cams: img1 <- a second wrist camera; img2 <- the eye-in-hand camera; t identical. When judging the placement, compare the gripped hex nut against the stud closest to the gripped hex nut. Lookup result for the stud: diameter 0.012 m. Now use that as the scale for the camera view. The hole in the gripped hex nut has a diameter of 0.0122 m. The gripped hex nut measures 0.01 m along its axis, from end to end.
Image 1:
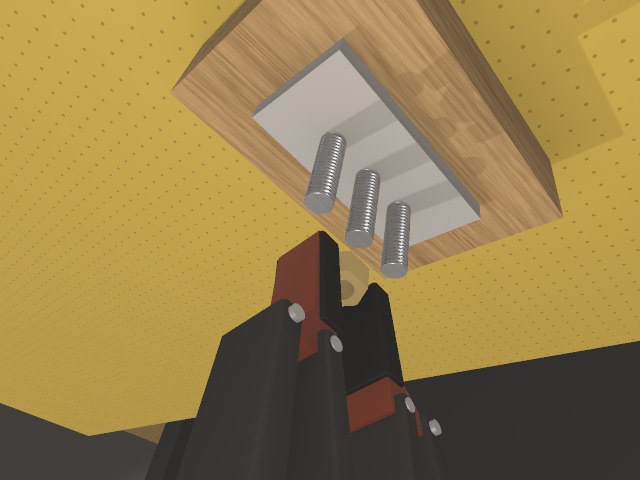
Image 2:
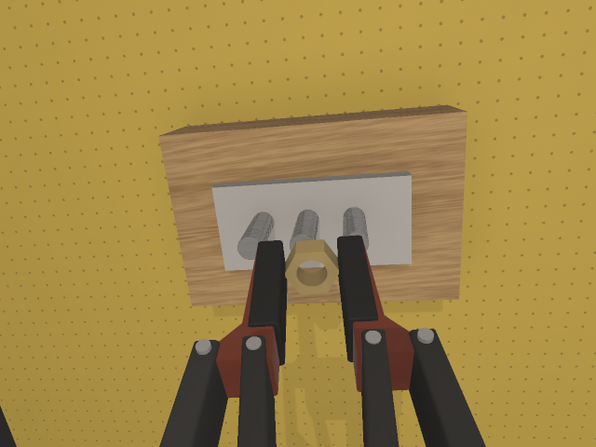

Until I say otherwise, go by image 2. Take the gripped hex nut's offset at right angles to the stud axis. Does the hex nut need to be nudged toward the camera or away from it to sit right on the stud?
Away from it
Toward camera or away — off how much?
3 mm toward the camera.
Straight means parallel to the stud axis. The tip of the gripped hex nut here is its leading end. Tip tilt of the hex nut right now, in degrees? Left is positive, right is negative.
+6°
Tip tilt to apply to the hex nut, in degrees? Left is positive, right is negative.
-6°
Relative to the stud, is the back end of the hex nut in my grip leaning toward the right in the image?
Yes
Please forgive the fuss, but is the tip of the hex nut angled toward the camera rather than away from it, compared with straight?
Yes
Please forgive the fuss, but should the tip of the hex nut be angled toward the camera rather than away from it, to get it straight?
No
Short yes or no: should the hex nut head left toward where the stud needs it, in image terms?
Yes
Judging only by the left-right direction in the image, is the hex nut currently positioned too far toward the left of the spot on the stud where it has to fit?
No
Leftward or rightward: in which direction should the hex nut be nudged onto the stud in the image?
Leftward
